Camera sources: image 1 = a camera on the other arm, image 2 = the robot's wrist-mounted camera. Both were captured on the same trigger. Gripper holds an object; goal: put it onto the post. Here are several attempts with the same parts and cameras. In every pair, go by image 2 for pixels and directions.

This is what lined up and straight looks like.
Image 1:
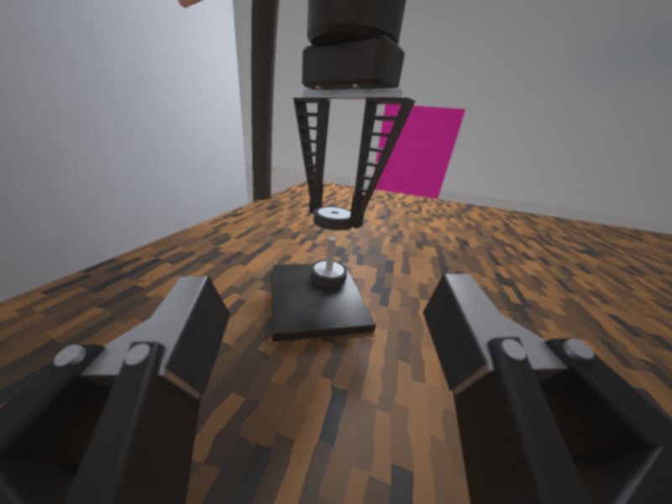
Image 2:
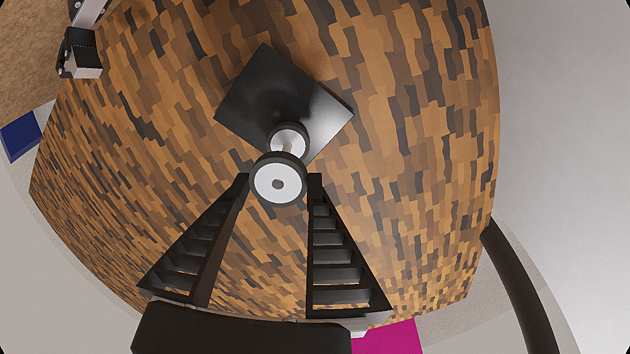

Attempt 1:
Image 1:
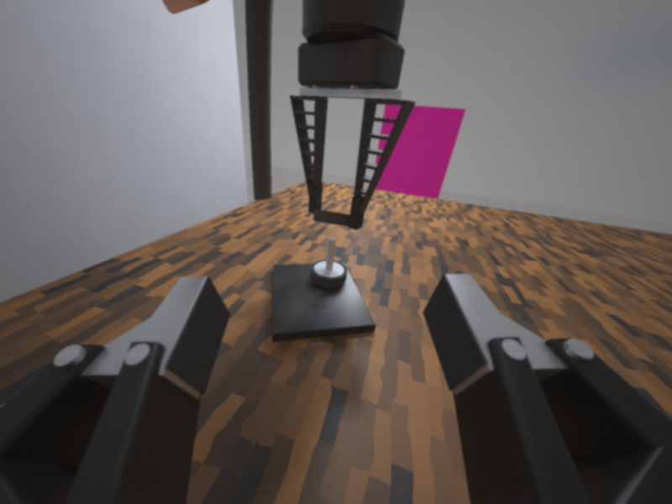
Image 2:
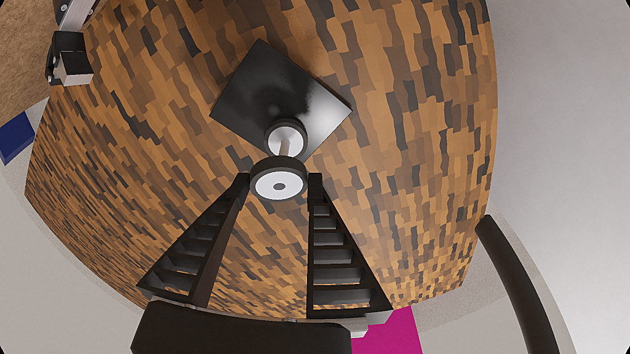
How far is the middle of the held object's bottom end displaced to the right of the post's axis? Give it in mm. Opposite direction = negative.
-1.1
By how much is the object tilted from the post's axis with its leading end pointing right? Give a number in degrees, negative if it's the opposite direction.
-12
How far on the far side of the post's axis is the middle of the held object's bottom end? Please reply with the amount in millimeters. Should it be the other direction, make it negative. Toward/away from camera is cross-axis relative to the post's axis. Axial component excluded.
-1.4
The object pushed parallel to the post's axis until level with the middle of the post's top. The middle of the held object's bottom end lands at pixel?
(280, 162)
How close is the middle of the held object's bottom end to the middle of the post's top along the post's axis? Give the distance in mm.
16.6 mm

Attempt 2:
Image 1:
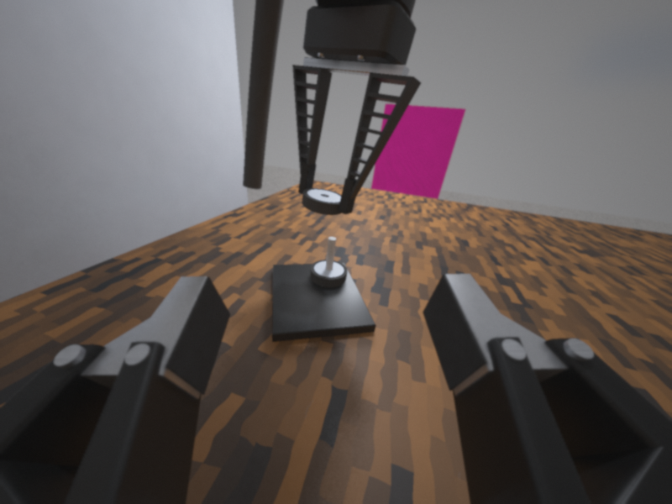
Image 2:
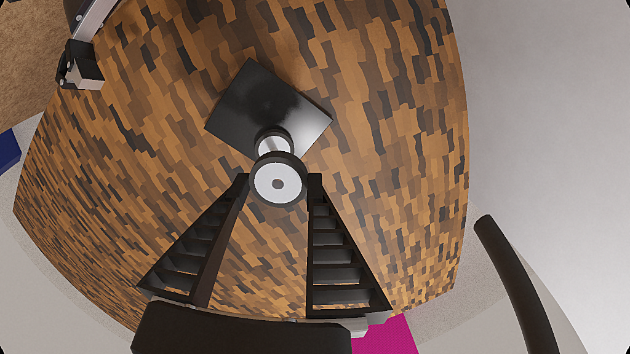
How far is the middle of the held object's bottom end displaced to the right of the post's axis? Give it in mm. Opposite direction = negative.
+6.6
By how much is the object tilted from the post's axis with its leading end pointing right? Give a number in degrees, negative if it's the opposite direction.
+7
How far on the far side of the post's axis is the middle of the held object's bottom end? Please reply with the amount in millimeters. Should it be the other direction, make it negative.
-10.1
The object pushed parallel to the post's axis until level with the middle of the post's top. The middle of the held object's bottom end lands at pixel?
(280, 157)
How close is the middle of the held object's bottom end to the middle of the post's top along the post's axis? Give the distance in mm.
32.6 mm

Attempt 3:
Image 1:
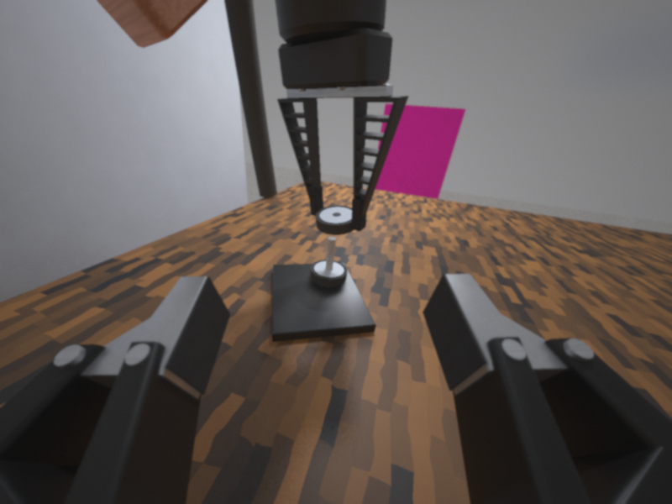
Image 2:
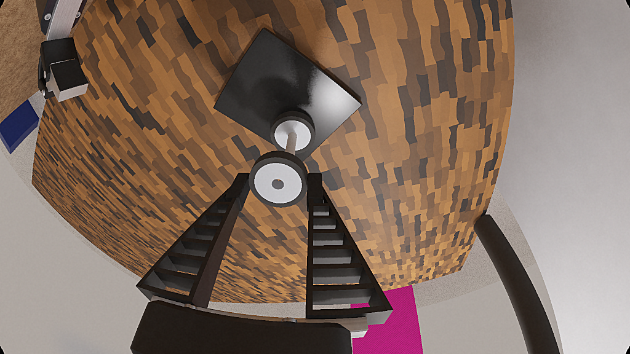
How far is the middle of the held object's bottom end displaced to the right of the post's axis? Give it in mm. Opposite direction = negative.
-4.5
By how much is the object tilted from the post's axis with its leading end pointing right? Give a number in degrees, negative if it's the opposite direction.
+2
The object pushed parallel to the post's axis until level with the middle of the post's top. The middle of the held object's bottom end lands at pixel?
(282, 161)
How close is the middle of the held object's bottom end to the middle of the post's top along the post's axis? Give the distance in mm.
16.5 mm
